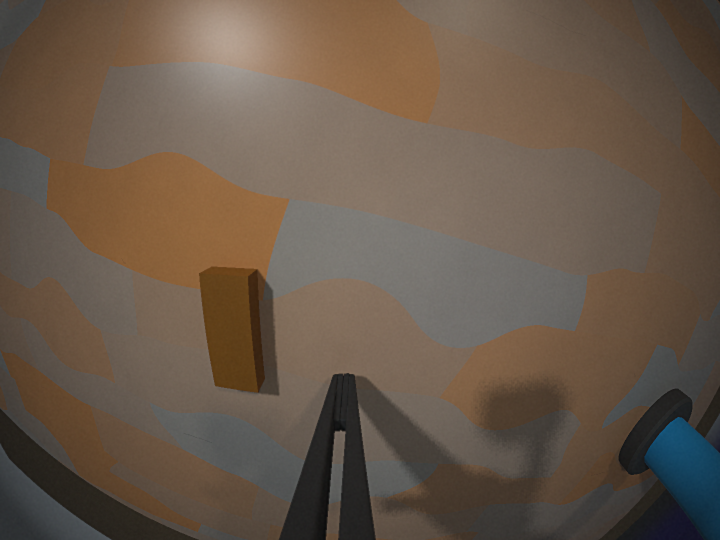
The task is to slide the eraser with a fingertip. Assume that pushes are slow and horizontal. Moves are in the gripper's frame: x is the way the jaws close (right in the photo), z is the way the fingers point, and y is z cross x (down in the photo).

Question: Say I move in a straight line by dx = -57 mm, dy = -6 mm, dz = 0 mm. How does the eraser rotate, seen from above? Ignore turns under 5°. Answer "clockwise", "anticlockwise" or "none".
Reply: clockwise
